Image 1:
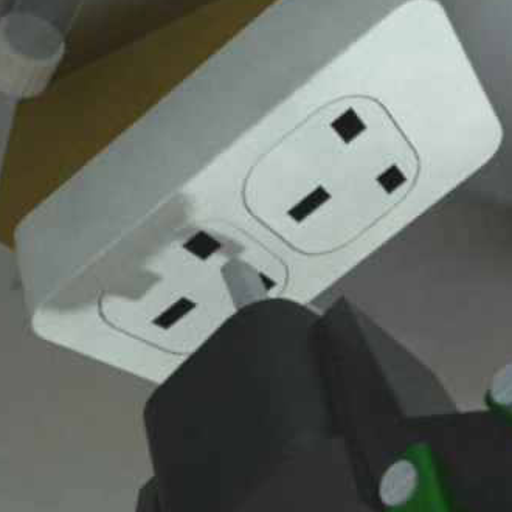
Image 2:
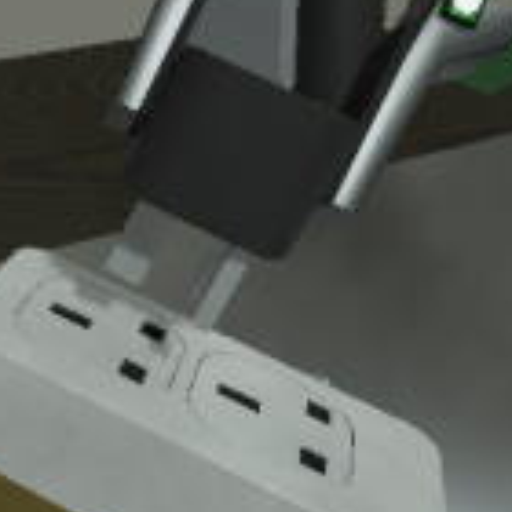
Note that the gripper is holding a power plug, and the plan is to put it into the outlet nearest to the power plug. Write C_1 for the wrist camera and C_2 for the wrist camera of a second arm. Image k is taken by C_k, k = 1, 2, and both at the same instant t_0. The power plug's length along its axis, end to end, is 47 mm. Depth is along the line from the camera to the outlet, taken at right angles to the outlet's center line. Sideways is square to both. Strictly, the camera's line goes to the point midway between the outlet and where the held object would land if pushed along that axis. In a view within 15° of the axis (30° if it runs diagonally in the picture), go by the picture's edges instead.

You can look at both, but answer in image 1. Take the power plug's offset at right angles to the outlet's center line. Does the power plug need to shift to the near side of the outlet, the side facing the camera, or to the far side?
far
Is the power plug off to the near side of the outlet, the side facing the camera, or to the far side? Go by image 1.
near
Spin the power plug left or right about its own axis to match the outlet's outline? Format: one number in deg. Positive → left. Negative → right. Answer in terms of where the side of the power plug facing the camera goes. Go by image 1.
-6
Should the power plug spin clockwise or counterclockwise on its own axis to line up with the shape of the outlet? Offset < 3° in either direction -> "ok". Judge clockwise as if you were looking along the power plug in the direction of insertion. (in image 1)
clockwise
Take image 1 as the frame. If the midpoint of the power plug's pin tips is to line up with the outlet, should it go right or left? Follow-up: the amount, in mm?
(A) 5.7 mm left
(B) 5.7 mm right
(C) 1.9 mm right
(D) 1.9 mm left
A
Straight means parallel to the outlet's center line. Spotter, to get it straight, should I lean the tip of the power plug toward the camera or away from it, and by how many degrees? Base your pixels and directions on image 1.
Toward the camera, 10°
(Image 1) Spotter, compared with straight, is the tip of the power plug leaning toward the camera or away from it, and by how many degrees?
Away from the camera, 10°
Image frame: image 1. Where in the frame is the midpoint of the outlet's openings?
[200, 292]
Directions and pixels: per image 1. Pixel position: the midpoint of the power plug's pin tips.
[242, 321]
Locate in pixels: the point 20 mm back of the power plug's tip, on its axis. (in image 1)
[272, 394]
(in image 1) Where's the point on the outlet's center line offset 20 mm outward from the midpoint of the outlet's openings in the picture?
[230, 365]
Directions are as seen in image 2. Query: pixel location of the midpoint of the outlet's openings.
[102, 330]
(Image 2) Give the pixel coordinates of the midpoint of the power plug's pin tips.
[154, 291]
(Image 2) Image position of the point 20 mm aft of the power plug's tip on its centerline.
[200, 206]
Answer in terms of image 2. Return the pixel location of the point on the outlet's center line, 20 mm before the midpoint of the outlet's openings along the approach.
[140, 251]
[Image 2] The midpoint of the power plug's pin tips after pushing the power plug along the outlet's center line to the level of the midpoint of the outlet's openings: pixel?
[128, 343]
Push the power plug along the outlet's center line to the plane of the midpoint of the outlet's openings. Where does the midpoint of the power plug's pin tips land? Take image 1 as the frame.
[221, 276]
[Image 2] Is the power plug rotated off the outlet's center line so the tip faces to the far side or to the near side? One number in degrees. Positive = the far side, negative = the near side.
-10
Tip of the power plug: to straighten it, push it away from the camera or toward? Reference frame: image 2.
Away
